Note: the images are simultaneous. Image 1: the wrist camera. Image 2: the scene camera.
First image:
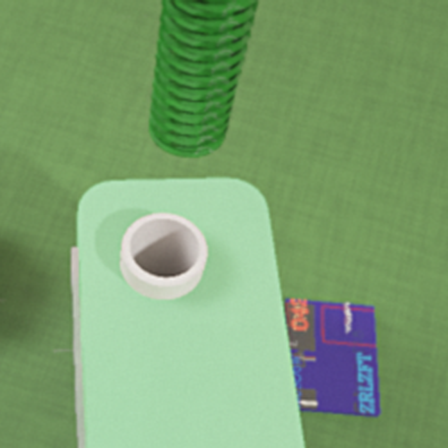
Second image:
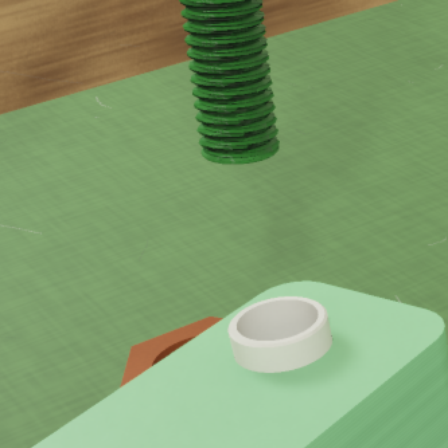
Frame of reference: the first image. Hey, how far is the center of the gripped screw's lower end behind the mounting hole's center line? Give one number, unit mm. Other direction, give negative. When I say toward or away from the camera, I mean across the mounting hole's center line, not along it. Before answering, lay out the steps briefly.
The first image: tip at (186,131), mounting hole at (164,247)
The second image: tip at (240,152), mounting hole at (277,319)
Let g be the gap along the axis, d the offset away from the first image's camera, and s the offset to the right in the first image
s ≈ 0.0 mm
In the first image it looks 17.1 mm out along the axis: 0.58 g + 0.82 d = 17.1
In the second image it looks 26.0 mm out along the axis: 0.88 g + 0.24 d - 0.42 s = 26.0
Solving: g = 29.6 mm, d = -0.1 mm
Answer: -0.1
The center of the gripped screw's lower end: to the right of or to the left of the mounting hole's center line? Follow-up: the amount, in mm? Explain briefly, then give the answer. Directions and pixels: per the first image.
Tip at (186,131), mounting hole at (164,247)
Gap along the axis ≈ 29.7 mm
Pushed straight in, it lands at (164,247)
Its miss has a component of 0.0 px to the right
Scale that way ≈ 5.32 px/mm
Offset = 0.0 / 5.32 = 0.0 mm
Answer: 0.0 mm
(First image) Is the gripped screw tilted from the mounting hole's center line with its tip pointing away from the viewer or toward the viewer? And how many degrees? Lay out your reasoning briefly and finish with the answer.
Tip at (186,131)
10 mm back along its center line: (197,71)
If it were straight, that would be at (197,76)
The difference has a component of 5.7 px away from the viewer
At about 5.59 px/mm, that's 5.7 / 5.59 = 1.0 mm
Its top leans asin(1.0 / 10) = 6° that way, so its tip points toward the viewer
Answer: toward, 6°
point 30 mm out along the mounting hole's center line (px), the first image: (187,129)
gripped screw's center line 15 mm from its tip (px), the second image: (228,54)
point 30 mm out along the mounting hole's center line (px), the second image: (240,150)
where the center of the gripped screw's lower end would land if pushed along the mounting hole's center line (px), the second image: (277,319)
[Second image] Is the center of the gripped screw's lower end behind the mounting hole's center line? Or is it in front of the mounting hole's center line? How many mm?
0.0 mm
